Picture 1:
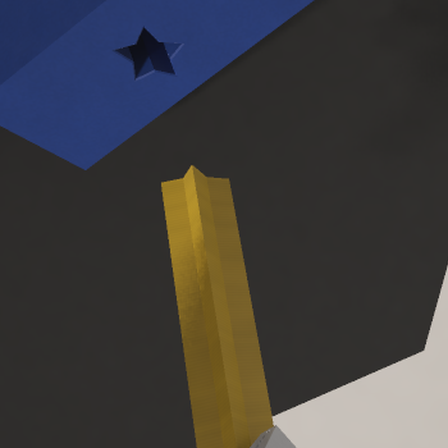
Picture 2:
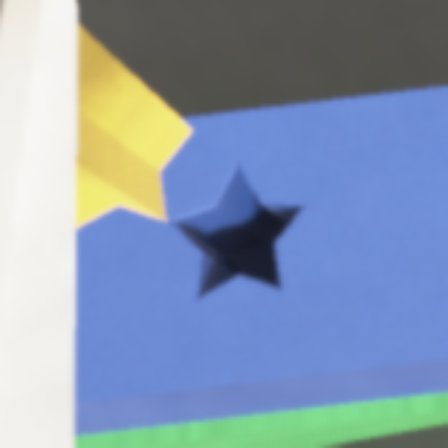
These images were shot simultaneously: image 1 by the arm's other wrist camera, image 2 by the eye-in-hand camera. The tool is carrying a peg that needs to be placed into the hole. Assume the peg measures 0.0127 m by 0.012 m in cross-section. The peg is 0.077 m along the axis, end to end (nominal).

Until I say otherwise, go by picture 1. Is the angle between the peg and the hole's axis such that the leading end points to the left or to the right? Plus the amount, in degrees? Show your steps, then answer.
Leading end at (197, 187)
50 mm back along its center line: (232, 408)
If it were straight, that would be at (275, 398)
The difference has a component of 43.8 px to the left
At about 5.9 px/mm, that's 43.8 / 5.9 = 7.4 mm
Its back end leans asin(7.4 / 50) = 9° that way, so its leading end points to the right
So: 9 degrees right
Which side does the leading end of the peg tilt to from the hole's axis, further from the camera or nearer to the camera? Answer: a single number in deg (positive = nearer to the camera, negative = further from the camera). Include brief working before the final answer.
If it were straight, the peg would be seen about 50° from end-on
It's seen about 49° from end-on
Its back end leans 50 - 49 = 1° nearer to the camera, so its leading end points further from the camera
So: -1
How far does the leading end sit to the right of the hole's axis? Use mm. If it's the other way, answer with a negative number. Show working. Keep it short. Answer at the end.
Leading end at (197, 187), hole at (151, 56)
Gap along the axis ≈ 38.3 mm
Pushed straight in, it lands at (147, 53)
Its miss has a component of 2.6 px to the left
Scale that way ≈ 4.84 px/mm
Offset = 2.6 / 4.84 = 0.5 mm
So: -0.5
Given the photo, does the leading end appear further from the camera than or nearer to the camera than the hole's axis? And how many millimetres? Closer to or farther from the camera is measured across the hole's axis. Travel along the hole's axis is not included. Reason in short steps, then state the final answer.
Picture 1: leading end at (197, 187), hole at (151, 56)
Picture 2: leading end at (117, 161), hole at (237, 234)
Let g be the gap along the axis, d the offset away from picture 1's camera, and s the offset to the right in picture 1
s ≈ -0.5 mm
In picture 1 it looks 24.5 mm out along the axis: 0.65 g + 0.76 d = 24.5
In picture 2 it looks 0.7 mm across the axis (down is positive): -0.99 d + 0.15 s = 0.7
Solving: g = 38.6 mm, d = -0.8 mm
So: 0.8 mm nearer
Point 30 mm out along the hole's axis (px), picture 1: (189, 158)
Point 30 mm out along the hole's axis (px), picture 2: (147, 171)
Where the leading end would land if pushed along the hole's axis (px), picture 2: (238, 244)
